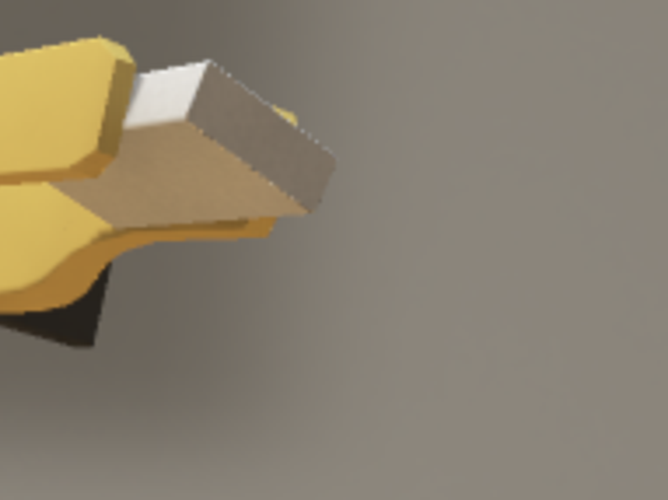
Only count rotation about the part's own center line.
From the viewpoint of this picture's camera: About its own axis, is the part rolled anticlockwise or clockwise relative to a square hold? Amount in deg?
Clockwise, 12.7 deg
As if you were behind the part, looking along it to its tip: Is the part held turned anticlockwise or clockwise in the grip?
Anticlockwise
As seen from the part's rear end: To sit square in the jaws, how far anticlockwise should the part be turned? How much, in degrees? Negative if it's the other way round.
-12.7
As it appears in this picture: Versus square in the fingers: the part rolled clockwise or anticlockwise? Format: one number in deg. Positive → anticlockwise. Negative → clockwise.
-12.7
